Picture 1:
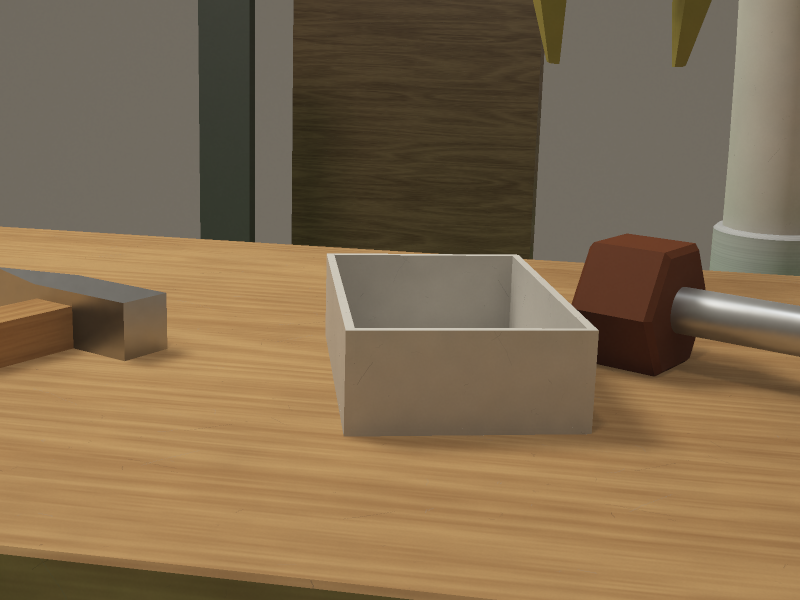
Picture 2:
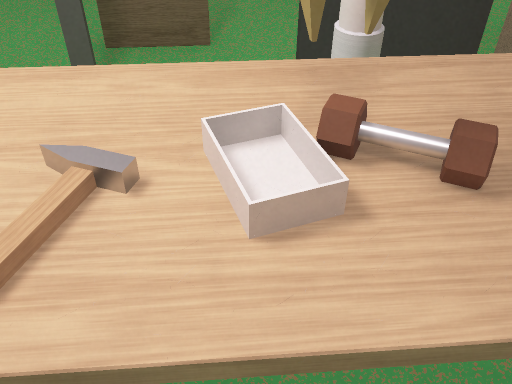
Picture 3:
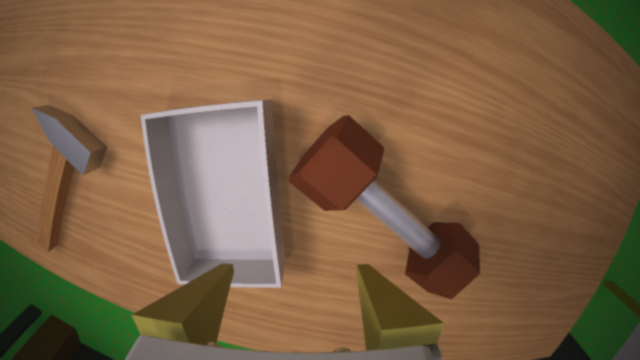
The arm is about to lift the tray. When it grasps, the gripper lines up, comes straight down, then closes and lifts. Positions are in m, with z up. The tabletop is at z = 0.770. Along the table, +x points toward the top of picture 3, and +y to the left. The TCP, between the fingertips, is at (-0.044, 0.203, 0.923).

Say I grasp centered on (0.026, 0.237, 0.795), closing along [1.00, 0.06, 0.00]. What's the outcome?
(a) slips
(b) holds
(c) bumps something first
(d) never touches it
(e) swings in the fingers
c
